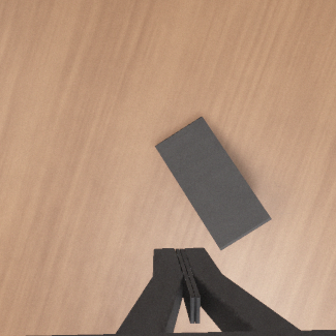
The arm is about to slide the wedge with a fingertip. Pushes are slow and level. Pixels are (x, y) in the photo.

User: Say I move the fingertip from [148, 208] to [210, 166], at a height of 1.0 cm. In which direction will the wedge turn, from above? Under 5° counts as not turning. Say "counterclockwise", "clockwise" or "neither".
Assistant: clockwise
